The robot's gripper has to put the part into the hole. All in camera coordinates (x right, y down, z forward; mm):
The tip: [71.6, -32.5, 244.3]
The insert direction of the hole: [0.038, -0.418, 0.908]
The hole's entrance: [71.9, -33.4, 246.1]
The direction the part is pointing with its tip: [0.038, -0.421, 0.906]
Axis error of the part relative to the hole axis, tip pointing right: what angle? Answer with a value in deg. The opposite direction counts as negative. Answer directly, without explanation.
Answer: 0
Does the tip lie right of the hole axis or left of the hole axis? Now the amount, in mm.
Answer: 0 mm
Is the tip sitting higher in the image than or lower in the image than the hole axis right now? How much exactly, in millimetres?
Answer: 0 mm
